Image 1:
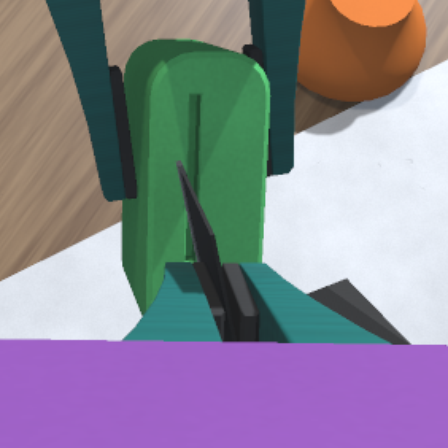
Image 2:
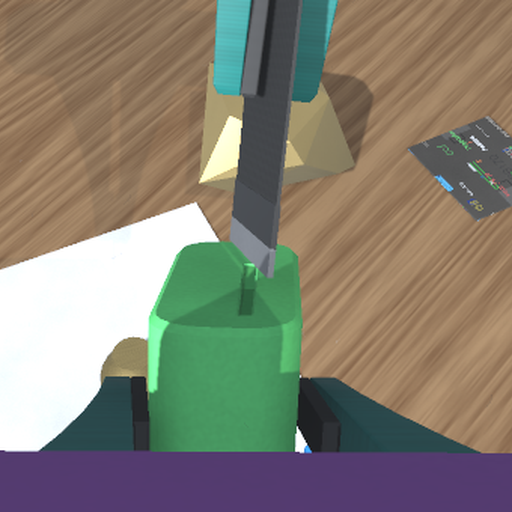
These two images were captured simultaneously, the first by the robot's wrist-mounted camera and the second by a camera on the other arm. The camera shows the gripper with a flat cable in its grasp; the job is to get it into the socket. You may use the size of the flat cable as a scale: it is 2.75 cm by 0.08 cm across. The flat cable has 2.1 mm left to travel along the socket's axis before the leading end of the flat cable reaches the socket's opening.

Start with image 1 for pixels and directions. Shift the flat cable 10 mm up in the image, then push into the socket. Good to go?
Not yet. Tilt the flat cable's back end 3.7 degrees right, pivoting on its tip. Twist it 13.6 degrees clockwise, as seen from its back end. Then make that move, and slide it straight in.

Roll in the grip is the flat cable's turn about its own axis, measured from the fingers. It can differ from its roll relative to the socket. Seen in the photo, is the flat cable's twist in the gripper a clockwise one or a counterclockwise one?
It's a counterclockwise twist.

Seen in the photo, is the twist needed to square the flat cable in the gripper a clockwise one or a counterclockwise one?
It's a clockwise twist.
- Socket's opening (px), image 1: (193, 180)
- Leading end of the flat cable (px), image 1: (194, 239)
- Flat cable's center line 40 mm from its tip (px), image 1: (227, 322)
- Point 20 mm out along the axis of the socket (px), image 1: (216, 204)
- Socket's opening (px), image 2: (248, 287)
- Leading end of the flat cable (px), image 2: (249, 257)
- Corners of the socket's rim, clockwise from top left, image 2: (245, 263), (256, 264), (251, 315), (238, 314)
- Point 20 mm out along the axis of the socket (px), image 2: (253, 144)
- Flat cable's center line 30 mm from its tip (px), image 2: (270, 48)
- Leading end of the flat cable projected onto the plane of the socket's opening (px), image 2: (248, 270)
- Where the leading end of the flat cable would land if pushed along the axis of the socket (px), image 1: (192, 236)

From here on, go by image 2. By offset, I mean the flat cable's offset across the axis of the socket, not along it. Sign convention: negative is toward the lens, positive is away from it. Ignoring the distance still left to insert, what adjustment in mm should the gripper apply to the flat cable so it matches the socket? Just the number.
-10

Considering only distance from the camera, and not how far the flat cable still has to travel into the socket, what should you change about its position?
Move it closer to the camera
